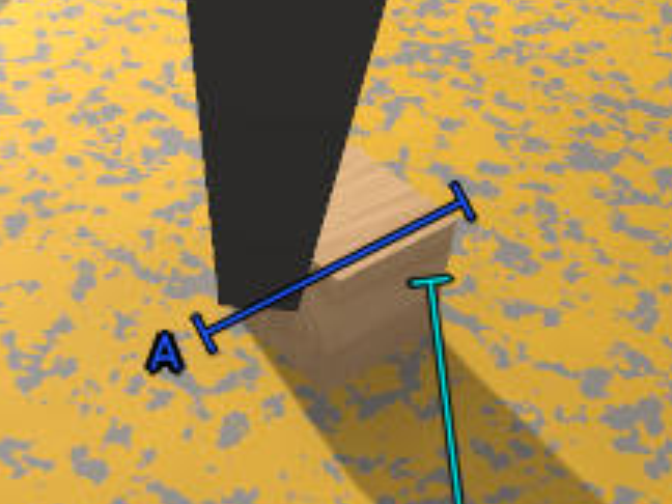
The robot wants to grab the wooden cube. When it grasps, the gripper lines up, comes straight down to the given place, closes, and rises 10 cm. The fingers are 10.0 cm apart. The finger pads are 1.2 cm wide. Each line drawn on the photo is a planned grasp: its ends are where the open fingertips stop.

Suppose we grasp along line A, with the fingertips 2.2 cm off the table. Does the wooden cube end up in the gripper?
Yes
